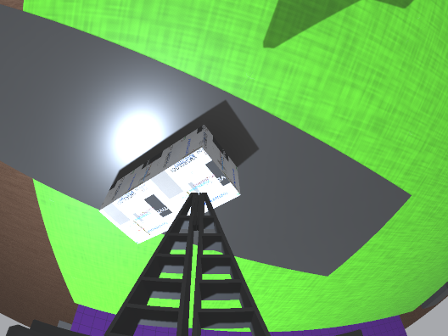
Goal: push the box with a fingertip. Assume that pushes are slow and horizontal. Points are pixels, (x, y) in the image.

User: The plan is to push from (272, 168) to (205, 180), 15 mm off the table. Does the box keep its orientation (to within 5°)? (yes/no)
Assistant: yes
